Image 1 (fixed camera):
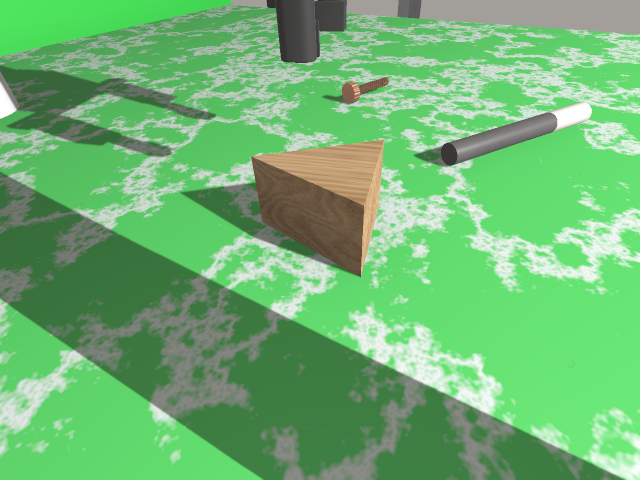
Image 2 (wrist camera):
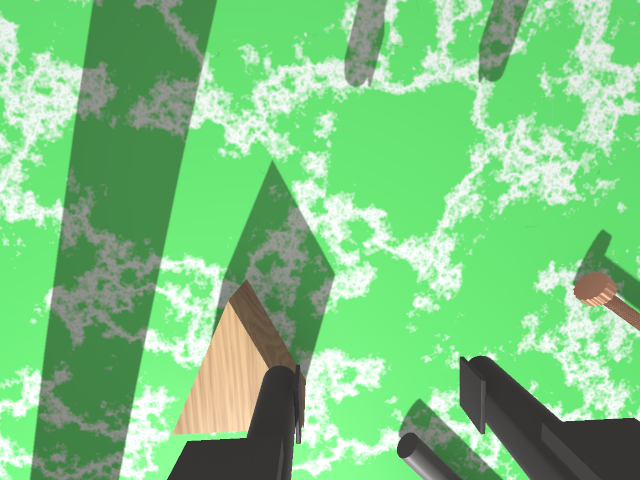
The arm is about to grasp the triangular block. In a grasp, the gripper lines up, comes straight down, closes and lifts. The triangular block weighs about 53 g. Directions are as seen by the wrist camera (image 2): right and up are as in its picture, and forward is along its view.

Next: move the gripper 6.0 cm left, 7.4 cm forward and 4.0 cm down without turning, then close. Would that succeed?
No

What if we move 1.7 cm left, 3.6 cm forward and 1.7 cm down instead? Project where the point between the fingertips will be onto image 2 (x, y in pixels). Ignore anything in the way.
(329, 387)

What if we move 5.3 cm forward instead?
(361, 339)

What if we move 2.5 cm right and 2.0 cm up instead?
(453, 325)

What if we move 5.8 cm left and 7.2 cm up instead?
(213, 175)

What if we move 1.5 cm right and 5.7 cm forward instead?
(388, 336)

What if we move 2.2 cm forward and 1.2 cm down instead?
(371, 390)
